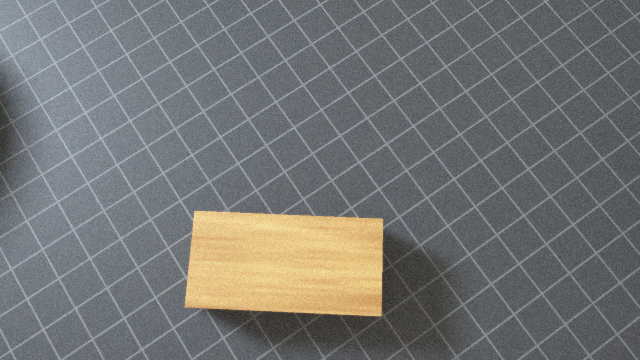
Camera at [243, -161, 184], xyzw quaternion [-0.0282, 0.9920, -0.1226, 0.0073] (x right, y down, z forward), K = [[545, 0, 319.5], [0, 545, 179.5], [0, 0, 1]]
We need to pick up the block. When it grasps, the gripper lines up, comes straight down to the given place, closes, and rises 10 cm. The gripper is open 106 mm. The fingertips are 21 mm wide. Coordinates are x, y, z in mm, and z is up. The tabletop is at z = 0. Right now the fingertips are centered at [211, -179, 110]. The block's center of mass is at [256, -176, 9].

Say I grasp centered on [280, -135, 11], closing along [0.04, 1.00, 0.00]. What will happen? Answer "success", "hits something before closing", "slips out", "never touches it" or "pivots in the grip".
hits something before closing
